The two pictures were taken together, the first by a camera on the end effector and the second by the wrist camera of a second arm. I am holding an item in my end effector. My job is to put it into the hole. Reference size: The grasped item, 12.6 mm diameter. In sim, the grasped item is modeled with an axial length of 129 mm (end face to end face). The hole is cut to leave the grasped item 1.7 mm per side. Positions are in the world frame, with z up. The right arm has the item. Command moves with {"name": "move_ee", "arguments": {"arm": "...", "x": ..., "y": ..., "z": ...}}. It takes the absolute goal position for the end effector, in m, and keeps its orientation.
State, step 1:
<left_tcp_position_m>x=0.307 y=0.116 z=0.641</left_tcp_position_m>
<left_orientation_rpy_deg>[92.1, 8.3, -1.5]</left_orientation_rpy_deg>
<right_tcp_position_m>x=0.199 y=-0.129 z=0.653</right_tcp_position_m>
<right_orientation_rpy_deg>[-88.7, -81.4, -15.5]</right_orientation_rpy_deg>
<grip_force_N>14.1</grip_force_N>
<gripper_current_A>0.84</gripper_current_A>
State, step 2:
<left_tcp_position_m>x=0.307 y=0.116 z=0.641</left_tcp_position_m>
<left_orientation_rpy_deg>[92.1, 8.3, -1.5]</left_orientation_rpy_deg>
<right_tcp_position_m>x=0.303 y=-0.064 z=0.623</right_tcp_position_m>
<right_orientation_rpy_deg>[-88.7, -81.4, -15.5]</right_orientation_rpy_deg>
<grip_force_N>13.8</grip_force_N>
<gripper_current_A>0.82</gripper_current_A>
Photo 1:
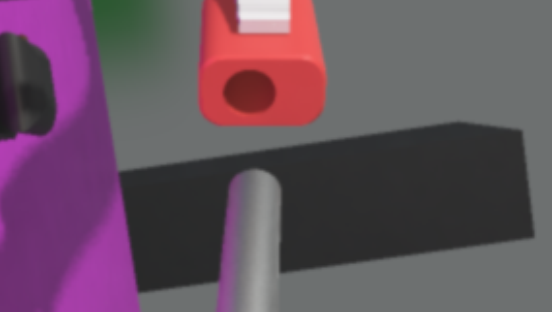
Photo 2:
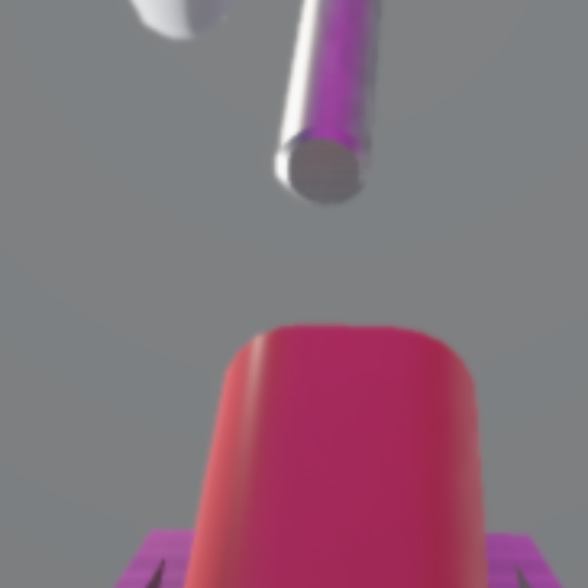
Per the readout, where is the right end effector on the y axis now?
-0.064 m

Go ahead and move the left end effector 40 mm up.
{"name": "move_ee", "arguments": {"arm": "left", "x": 0.307, "y": 0.116, "z": 0.681}}

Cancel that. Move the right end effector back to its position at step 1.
{"name": "move_ee", "arguments": {"arm": "right", "x": 0.199, "y": -0.129, "z": 0.653}}
